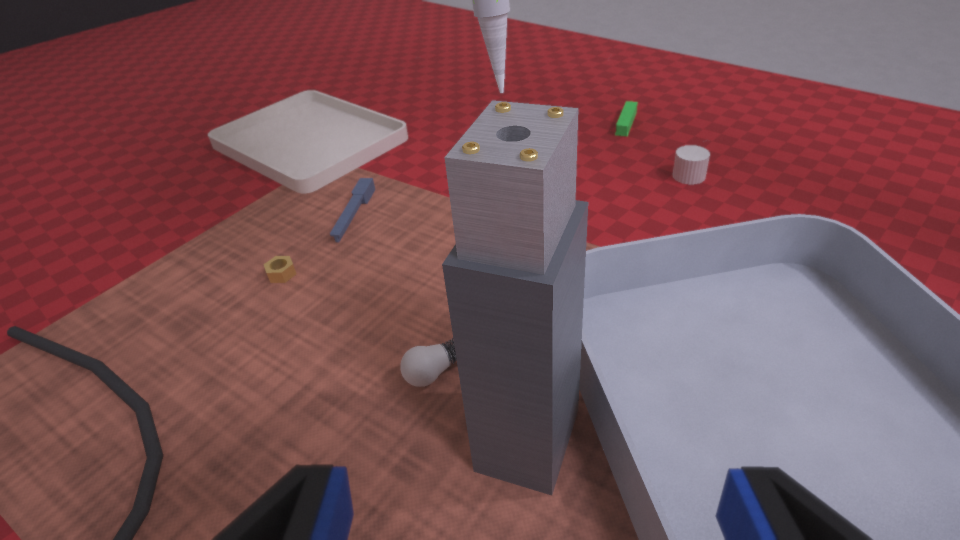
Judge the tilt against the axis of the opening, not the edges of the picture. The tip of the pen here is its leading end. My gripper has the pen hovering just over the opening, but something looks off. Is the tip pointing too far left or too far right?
Too far right.
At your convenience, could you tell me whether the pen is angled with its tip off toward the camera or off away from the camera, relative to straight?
Toward
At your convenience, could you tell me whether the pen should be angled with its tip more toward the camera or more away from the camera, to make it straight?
Away
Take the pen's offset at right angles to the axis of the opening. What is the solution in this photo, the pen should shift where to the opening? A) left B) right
B
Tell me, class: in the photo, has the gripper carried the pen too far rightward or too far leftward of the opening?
It has carried it too far leftward.
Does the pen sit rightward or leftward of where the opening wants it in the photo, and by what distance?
Leftward, 3 mm
